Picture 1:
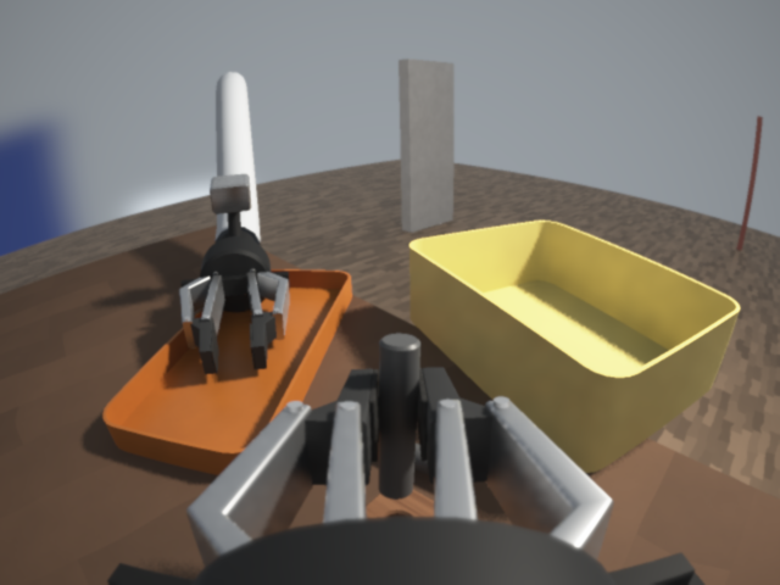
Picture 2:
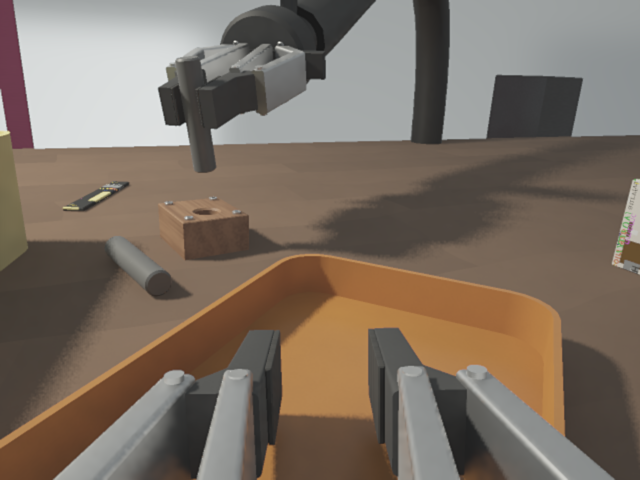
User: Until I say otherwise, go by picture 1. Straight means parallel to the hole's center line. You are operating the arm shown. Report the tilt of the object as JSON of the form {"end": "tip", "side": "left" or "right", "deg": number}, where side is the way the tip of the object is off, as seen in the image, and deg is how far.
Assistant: {"end": "tip", "side": "left", "deg": 2}
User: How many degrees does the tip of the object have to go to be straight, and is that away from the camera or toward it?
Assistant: 10°, away from the camera
